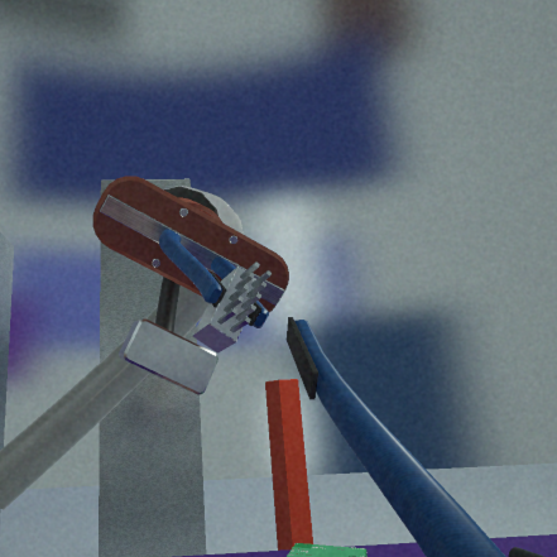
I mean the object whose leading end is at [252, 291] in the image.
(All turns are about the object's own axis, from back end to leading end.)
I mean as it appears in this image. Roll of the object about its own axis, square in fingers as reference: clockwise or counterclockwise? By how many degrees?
clockwise, 8°
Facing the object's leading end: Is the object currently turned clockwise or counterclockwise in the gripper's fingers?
clockwise
